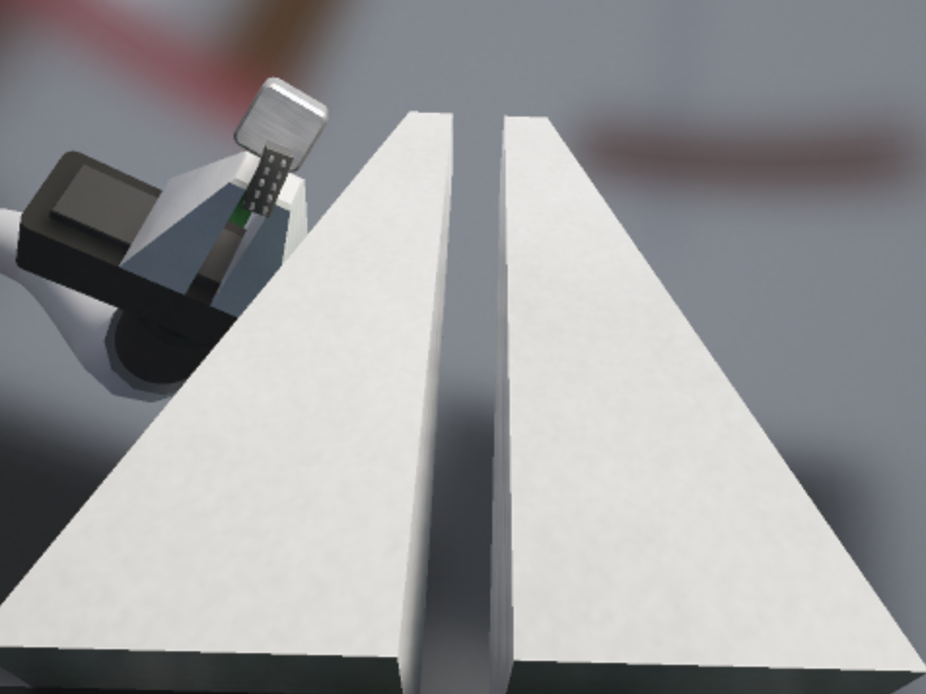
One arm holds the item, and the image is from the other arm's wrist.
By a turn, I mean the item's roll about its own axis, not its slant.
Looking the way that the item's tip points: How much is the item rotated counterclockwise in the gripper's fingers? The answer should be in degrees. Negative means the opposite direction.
-6.1
